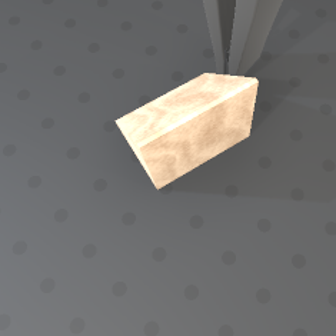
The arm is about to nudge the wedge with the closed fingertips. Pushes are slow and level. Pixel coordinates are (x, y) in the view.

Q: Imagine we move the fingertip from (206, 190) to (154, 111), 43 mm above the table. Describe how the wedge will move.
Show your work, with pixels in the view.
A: In the view, it goes mostly up.
The center of mass is at (186, 123). Projected to the push's height, it's at (182, 93).
The push's line passes left of the center of mass.
Pushing up, left of the center of mass, turns it clockwise.
Answer: It slides, and turns clockwise by about 25° (seen from above).
